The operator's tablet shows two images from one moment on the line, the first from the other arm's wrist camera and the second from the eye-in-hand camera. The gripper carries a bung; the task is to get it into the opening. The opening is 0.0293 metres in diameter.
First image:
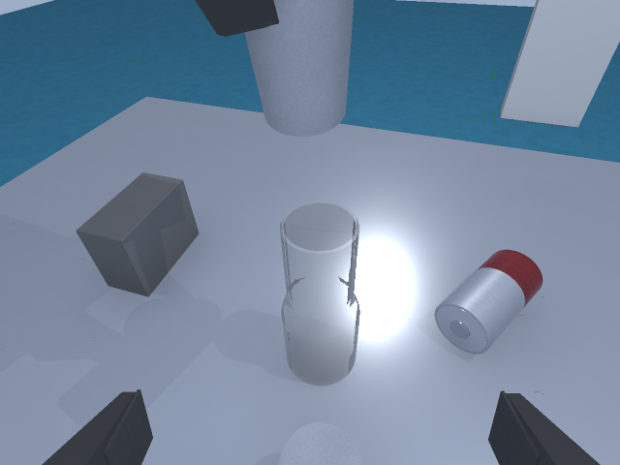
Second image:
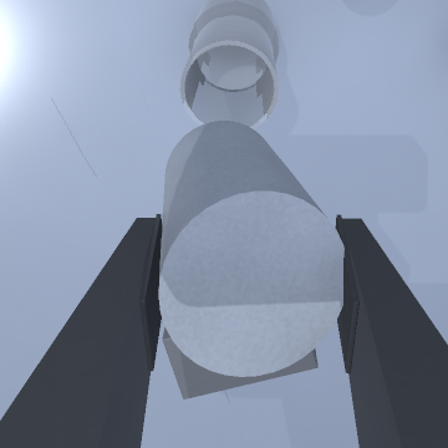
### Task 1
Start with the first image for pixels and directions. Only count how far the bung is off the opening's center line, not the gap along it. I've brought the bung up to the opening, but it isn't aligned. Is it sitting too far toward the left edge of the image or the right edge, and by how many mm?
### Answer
The left edge, 4.3 mm

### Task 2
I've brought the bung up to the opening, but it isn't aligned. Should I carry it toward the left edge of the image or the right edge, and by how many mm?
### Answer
The right edge, 4.3 mm

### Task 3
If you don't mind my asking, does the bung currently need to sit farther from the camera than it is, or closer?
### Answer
closer

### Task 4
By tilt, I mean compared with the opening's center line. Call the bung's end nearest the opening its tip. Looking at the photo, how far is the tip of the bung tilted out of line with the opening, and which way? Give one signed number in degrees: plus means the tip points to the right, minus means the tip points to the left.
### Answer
2°

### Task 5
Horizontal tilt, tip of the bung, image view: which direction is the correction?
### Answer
Left

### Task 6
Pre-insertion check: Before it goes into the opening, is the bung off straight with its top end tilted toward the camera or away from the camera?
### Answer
Its top end is tilted 11° toward the camera.
